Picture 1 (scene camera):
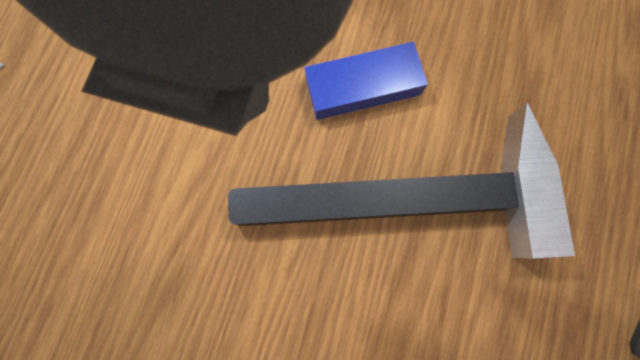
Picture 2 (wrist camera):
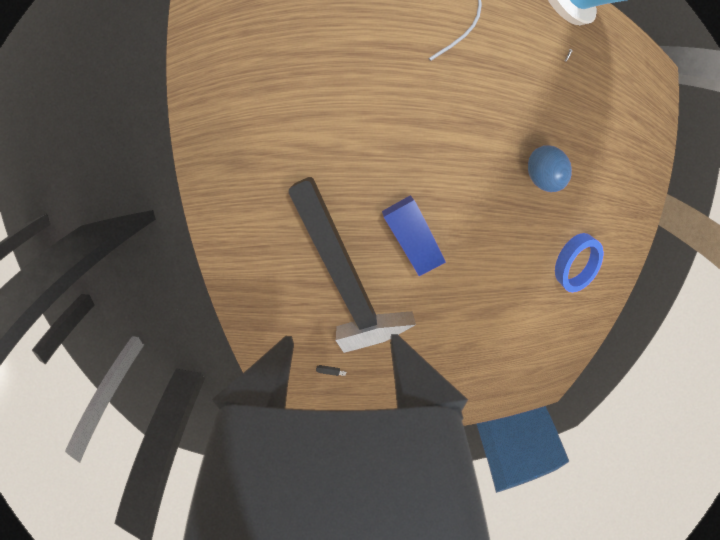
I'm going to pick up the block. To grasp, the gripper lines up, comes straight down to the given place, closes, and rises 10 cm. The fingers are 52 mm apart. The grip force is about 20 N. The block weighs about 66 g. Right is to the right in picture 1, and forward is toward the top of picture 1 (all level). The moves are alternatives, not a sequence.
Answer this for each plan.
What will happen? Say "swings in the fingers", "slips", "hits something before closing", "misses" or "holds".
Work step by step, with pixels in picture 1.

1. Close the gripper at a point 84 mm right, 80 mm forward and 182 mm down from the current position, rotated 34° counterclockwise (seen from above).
Open fingertips: [399, 39] and [421, 95]
Their height above the table: 13 mm
Way in: clear.
The fingers overlap it by 8 mm from their tips.
Width at the pads: 38 mm
Once gripped, the pads press on it head-on.
Weight: about 66 g
Center of mass: [364, 81], 39 mm horizontally from the middle of where it's gripped
The pads can hold that.
Answer: holds

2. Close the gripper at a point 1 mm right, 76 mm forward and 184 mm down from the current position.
Open fingertips: [299, 100] and [317, 44]
Their height above the table: 11 mm
Way in: clear.
The fingers overlap it by 10 mm from their tips.
They meet a corner or a slope.
That's too steep for friction to hold.
Answer: slips

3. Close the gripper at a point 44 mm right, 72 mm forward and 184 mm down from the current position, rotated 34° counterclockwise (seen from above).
Open fingertips: [351, 49] and [371, 106]
Their height above the table: 11 mm
Way in: clear.
The fingers overlap it by 10 mm from their tips.
Width at the pads: 38 mm
Once gripped, the pads press on it head-on.
Weight: about 66 g
Center of mass: [364, 81], 1 mm horizontally from the middle of where it's gripped
The pads can hold that.
Answer: holds
